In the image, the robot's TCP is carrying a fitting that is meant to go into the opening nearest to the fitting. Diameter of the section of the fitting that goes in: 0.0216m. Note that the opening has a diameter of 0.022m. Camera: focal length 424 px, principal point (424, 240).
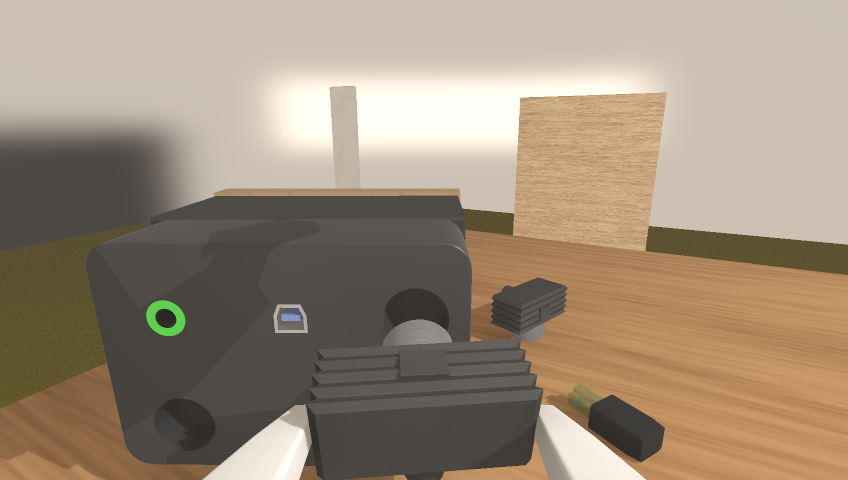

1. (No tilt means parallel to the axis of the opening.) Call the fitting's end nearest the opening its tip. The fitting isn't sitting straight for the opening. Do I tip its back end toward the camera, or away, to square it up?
Toward
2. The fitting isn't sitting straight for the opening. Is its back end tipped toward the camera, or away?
Away
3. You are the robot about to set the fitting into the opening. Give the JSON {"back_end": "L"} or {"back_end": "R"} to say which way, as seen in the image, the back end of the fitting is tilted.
{"back_end": "R"}
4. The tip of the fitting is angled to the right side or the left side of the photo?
It is angled to the left side.
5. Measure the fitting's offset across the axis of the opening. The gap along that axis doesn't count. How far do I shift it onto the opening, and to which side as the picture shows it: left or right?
1 mm to the left
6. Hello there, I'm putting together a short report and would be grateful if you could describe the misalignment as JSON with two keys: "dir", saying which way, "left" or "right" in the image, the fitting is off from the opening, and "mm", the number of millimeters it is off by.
{"dir": "right", "mm": 1}
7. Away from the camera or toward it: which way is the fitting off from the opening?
away
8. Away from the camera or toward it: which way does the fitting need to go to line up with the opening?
toward
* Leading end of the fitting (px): (417, 346)
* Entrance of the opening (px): (416, 319)
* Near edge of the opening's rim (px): (418, 288)
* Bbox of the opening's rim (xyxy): [382, 288, 449, 349]
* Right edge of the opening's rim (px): (449, 321)
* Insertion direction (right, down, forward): [0.02, -0.26, 0.97]
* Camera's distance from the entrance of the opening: 14.2 cm
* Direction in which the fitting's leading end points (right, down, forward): [-0.09, -0.44, 0.89]
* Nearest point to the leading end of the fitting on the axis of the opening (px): (414, 334)
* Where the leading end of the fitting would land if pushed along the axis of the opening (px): (418, 330)
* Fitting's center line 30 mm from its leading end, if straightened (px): (412, 410)
